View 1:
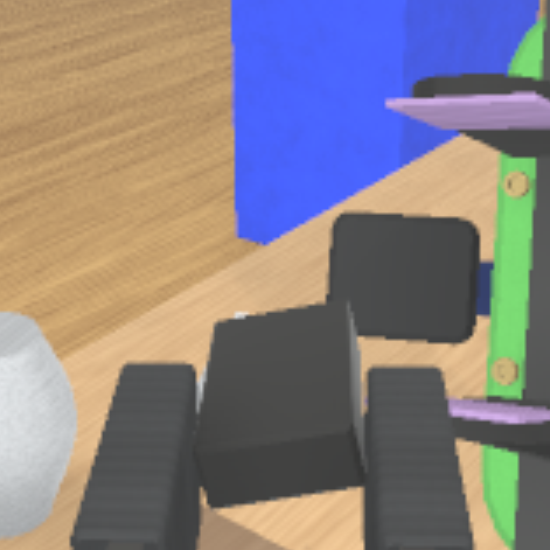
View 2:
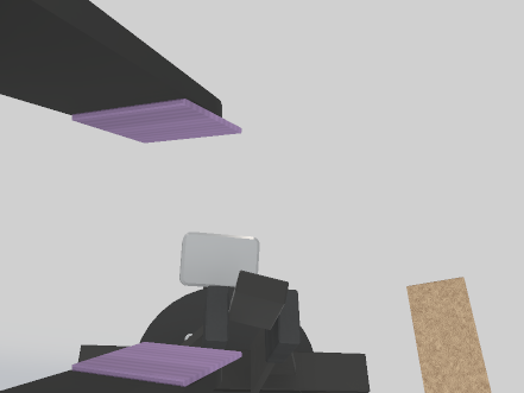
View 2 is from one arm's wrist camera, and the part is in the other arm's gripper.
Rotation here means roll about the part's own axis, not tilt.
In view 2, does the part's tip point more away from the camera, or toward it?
Toward
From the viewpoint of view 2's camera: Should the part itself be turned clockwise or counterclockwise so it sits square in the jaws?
Counterclockwise
